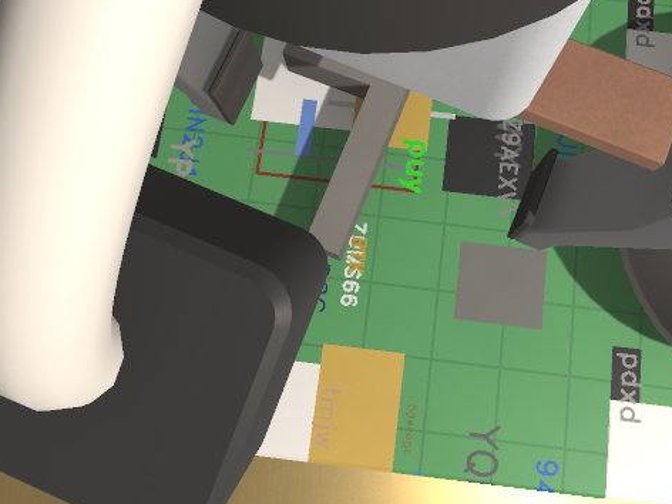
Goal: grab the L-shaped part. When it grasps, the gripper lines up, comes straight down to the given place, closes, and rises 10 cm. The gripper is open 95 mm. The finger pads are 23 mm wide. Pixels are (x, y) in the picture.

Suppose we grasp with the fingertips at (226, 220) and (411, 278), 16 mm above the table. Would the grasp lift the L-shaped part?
Yes.
